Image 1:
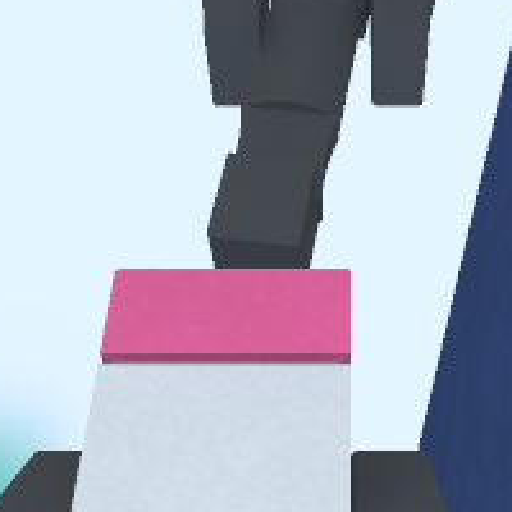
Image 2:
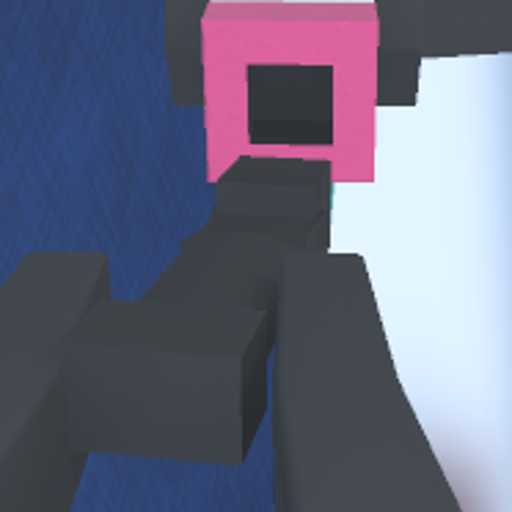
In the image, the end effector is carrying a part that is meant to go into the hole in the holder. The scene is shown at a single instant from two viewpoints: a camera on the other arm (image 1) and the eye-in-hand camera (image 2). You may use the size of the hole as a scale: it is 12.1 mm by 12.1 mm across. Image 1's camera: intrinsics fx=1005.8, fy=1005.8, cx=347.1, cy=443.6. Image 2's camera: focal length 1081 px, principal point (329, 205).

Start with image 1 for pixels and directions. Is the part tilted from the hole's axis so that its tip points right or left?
Left

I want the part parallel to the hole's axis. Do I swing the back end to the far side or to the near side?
Far side

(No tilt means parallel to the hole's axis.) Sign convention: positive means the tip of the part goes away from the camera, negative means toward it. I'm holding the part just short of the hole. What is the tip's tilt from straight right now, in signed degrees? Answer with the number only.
9

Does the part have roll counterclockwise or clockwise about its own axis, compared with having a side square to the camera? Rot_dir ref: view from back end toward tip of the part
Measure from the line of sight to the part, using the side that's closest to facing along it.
Clockwise

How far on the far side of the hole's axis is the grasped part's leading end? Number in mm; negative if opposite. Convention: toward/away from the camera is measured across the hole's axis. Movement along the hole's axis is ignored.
6.6

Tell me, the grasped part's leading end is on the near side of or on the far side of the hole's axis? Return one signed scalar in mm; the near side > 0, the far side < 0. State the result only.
-6.6
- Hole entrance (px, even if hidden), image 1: (243, 343)
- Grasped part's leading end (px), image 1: (256, 268)
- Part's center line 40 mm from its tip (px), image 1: (307, 49)
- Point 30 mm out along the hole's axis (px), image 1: (256, 166)
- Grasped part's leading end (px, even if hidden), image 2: (286, 200)
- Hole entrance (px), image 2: (290, 105)
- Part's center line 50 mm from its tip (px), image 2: (179, 362)
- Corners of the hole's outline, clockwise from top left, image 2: (246, 64), (333, 64), (332, 145), (248, 144)
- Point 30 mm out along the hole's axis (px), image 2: (282, 188)
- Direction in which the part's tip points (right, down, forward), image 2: [0.14, -0.28, 0.95]
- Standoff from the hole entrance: 18.3 mm
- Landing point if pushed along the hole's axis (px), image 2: (290, 149)
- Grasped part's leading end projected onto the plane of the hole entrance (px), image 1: (248, 380)
